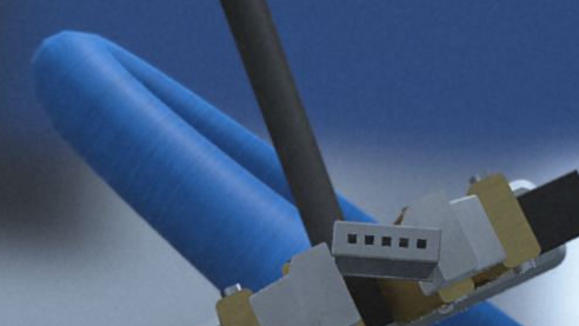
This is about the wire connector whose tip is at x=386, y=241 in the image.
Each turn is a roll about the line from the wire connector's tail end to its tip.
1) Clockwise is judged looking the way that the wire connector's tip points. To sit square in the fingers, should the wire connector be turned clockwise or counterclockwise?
clockwise
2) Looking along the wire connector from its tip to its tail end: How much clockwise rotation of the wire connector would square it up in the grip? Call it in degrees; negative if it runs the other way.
-29
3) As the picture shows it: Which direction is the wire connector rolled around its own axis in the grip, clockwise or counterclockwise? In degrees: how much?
clockwise, 29°
